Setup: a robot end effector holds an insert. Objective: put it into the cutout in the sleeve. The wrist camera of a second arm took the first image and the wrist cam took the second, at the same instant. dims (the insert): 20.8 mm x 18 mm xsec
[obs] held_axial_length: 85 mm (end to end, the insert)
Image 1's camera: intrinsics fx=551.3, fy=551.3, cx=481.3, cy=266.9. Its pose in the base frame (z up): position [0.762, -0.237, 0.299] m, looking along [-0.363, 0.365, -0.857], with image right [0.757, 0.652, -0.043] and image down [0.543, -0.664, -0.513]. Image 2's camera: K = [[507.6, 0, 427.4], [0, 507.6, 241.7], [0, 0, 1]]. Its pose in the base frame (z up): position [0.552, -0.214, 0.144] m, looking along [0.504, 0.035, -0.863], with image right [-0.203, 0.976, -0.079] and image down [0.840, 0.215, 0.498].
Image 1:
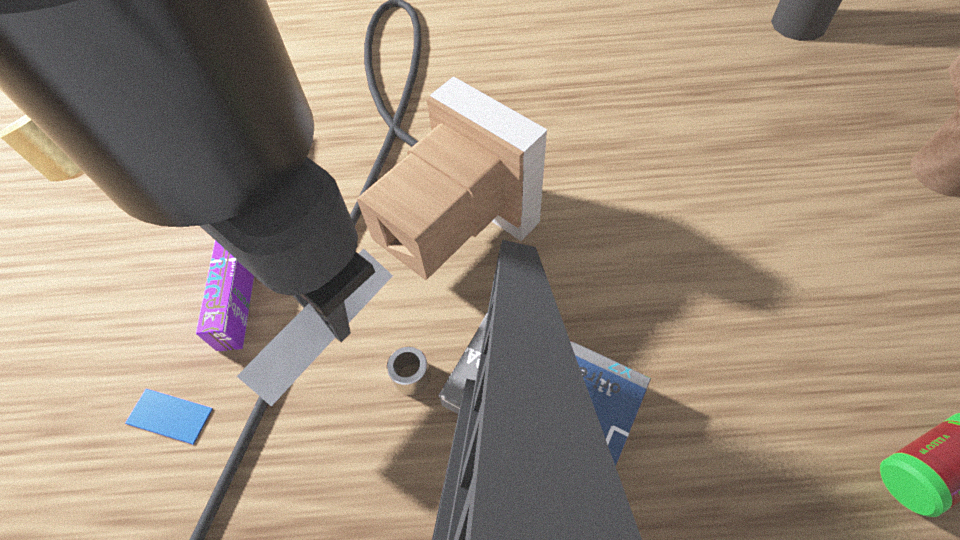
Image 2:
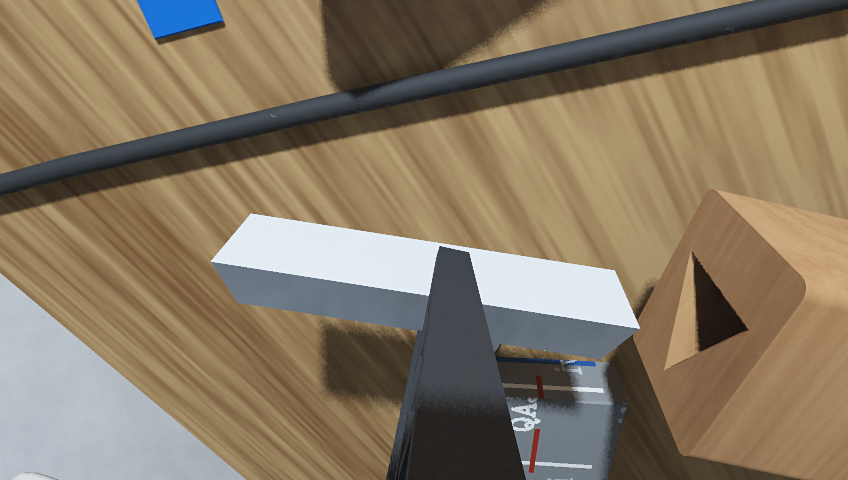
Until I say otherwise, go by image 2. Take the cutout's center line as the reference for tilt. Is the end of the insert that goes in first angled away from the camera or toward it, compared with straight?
toward

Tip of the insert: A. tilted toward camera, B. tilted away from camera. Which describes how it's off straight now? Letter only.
A

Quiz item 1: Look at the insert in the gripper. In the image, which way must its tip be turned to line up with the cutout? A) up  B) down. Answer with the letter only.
B

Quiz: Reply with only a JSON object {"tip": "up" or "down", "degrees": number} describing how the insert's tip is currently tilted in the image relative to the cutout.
{"tip": "up", "degrees": 3}

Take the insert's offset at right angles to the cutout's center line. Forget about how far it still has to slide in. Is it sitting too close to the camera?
No
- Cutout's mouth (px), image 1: (392, 240)
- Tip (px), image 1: (376, 264)
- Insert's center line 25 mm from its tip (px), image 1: (343, 298)
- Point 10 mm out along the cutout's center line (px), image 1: (379, 252)
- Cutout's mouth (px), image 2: (697, 315)
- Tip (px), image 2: (617, 319)
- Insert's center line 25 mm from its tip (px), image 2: (504, 301)
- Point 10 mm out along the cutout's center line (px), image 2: (653, 306)
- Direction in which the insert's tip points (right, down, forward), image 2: [0.99, 0.15, 0.00]
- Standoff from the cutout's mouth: 16.5 mm
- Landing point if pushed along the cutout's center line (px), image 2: (689, 334)
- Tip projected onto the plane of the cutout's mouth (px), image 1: (398, 244)

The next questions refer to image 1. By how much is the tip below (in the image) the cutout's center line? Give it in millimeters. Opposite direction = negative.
3.4
